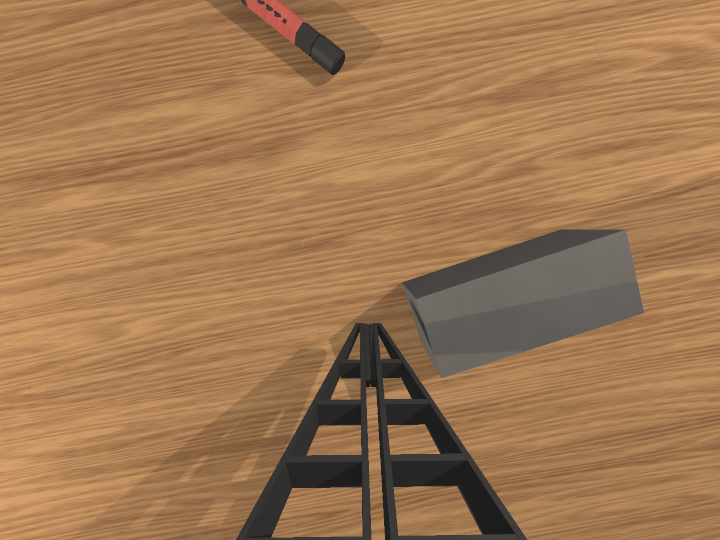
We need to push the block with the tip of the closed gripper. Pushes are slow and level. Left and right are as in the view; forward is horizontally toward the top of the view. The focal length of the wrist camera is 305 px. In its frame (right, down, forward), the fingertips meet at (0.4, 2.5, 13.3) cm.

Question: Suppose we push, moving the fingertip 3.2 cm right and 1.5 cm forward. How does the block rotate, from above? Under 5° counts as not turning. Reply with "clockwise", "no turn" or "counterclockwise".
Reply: clockwise

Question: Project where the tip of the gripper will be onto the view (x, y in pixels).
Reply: (441, 292)

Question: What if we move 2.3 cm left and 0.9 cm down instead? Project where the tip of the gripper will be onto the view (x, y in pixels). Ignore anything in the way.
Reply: (318, 321)

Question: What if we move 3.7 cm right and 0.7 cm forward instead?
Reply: (453, 310)
